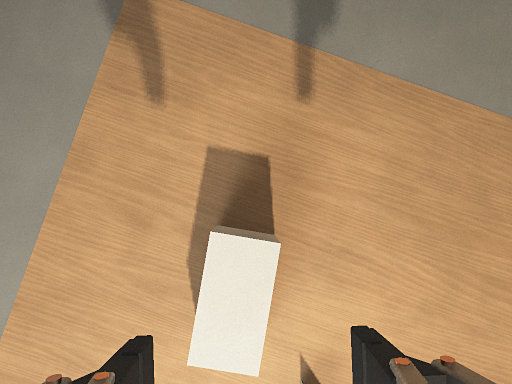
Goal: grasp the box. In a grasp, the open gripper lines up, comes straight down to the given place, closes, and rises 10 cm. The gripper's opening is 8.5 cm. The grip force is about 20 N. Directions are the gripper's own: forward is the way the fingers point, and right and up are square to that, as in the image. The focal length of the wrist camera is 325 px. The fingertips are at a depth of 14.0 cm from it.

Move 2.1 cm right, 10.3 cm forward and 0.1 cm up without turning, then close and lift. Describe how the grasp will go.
A finger hits the box on the way in.

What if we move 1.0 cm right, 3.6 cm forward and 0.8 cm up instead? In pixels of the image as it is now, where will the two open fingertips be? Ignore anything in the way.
[192, 314] and [348, 308]

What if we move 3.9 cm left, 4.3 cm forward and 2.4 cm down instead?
[107, 372] and [260, 364]

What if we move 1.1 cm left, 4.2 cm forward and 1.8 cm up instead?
[155, 294] and [306, 288]

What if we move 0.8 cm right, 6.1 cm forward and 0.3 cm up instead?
[195, 308] and [332, 302]

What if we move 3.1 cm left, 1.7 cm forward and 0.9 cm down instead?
[99, 369] and [276, 361]

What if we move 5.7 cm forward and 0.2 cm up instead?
[181, 313] and [322, 306]

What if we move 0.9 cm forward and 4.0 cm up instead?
[157, 266] and [341, 259]
